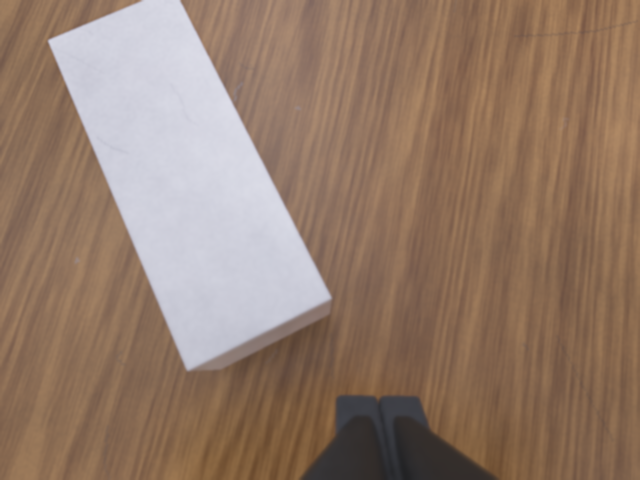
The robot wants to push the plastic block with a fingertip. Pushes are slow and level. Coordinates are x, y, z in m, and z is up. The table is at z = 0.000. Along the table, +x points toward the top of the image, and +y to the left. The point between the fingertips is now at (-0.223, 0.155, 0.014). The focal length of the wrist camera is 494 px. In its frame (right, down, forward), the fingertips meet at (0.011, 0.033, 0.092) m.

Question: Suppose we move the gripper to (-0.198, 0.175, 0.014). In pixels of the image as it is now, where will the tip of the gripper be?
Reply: (274, 281)

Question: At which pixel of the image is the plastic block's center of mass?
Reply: (197, 185)

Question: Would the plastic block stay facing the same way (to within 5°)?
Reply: Yes

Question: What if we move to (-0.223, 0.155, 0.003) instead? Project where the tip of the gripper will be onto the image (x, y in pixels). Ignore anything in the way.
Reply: (371, 413)

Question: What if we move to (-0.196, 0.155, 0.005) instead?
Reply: (369, 279)
